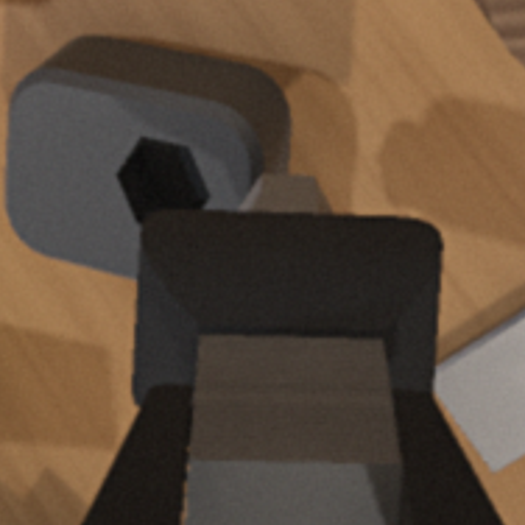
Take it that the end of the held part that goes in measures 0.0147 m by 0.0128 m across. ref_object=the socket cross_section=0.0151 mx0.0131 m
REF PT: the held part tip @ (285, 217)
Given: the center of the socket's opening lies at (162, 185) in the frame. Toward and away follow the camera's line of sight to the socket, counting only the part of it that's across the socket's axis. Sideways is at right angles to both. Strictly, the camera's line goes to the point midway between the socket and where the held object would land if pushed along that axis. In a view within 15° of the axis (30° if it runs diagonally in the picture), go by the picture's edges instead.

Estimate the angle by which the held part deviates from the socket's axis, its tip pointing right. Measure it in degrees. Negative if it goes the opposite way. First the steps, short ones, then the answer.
Tip at (285, 217)
30 mm back along its center line: (289, 383)
If it were straight, that would be at (201, 371)
The difference has a component of 81.6 px right
At about 9.7 px/mm, that's 81.6 / 9.7 = 8.4 mm
Its rear end leans asin(8.4 / 30) = 16° that way, so its tip points left
Answer: -16
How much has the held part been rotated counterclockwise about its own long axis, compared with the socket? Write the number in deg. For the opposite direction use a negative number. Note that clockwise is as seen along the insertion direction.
0
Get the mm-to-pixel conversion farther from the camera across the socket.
6.2
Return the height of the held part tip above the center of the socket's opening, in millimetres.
2.4 mm
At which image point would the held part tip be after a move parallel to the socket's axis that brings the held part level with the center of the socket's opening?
(290, 208)
